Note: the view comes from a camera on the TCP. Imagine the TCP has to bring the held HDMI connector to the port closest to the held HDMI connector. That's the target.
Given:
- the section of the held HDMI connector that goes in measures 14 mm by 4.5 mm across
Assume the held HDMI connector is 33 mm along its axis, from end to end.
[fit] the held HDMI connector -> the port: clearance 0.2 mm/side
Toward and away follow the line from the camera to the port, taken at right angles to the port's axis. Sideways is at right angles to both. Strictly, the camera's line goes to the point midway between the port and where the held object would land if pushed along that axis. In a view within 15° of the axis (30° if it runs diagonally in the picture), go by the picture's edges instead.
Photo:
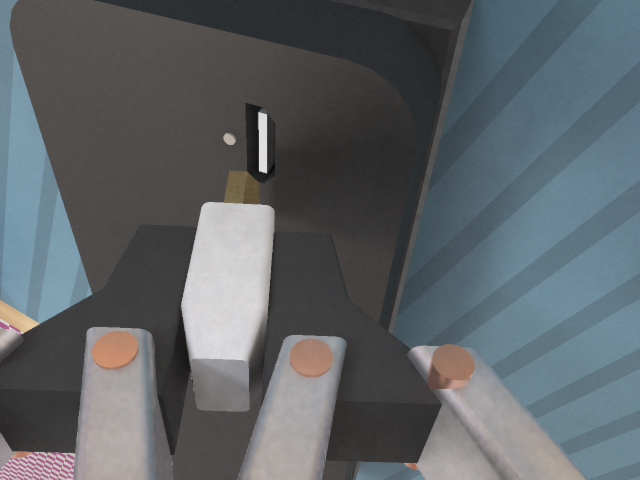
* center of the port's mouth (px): [260, 146]
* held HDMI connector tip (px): [245, 205]
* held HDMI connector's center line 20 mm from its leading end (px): [232, 304]
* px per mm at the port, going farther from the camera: 4.7
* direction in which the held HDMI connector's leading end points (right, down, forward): [0.00, -0.70, 0.71]
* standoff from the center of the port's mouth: 6 mm
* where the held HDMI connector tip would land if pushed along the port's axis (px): [260, 183]
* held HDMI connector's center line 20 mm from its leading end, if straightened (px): [181, 294]
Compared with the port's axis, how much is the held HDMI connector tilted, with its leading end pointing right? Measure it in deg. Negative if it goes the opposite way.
-18
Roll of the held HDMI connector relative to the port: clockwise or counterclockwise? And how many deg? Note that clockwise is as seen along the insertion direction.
1° clockwise
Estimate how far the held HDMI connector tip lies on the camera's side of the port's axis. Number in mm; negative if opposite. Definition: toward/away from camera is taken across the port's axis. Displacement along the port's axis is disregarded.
-7
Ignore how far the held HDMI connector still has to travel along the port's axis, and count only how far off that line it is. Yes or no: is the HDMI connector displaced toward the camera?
No
